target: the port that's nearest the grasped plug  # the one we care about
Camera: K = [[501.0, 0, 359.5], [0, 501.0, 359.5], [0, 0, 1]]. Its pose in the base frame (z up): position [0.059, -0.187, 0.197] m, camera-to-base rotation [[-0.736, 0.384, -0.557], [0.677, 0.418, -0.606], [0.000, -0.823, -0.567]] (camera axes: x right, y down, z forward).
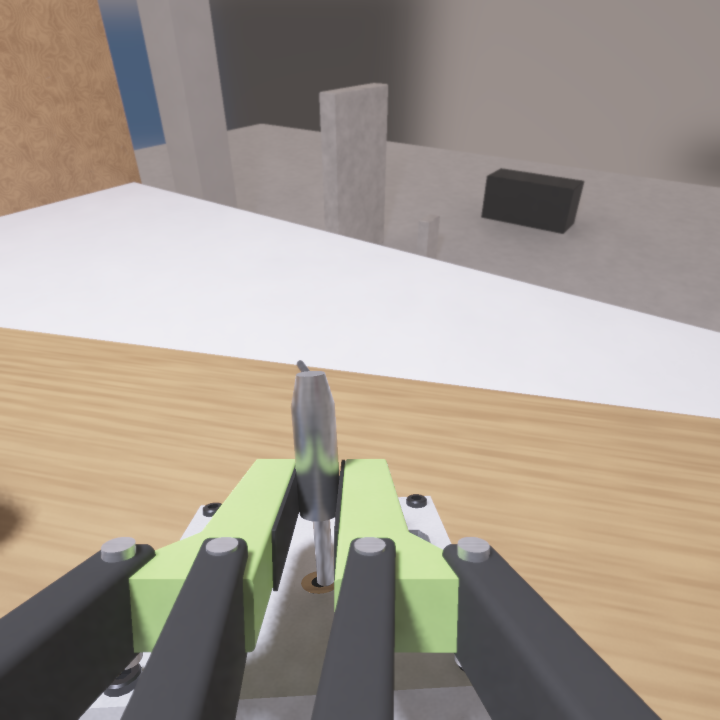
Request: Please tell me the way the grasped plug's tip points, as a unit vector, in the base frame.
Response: [0.24, 0.35, -0.91]

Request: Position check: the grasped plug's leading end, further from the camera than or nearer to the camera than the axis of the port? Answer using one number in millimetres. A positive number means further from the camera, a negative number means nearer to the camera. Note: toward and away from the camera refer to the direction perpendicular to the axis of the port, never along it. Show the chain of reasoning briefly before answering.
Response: Tip at (326, 582), port at (320, 581)
Gap along the axis ≈ 2.7 mm
Pushed straight in, it lands at (326, 593)
Its miss has a component of 11.8 px nearer to the camera
Scale that way ≈ 2.49 px/mm
Offset = 11.8 / 2.49 = 4.7 mm
Answer: -4.7

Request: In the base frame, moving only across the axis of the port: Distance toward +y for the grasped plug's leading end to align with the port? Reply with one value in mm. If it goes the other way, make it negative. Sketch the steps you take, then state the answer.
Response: Move to the right ≈ -1.3 mm, along [-0.80, 0.60, -0.02]
Move further from the camera ≈ 4.7 mm, along [-0.54, -0.72, -0.44]
y: -1.3 × 0.6 + 4.7 × -0.72 = -4.2 mm
Answer: -4.2

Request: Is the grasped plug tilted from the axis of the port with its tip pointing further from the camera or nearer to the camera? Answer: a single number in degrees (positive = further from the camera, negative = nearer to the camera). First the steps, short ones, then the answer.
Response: Tip at (326, 582)
50 mm back along its center line: (310, 373)
If it were straight, that would be at (318, 372)
The difference has a component of 0.6 px nearer to the camera
At about 0.81 px/mm, that's 0.6 / 0.81 = 0.7 mm
Its back end leans asin(0.7 / 50) = 1° that way, so its tip points further from the camera
Answer: +1

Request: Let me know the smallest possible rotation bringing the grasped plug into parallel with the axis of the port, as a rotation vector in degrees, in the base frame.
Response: [0, -2, -1]

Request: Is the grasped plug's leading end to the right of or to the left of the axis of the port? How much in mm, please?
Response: 1.3 mm right

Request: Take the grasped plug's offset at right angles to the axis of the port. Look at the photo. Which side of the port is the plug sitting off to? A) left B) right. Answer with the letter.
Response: B

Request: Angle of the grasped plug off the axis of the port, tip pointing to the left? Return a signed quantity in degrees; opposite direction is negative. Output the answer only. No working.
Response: -2
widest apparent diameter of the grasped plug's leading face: 12 px
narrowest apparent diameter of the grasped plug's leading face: 7 px
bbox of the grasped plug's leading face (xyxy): [320, 579, 331, 586]
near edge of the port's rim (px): (320, 587)
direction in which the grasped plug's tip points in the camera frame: [0.06, 0.98, 0.17]
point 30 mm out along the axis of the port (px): (316, 464)
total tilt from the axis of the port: 2°
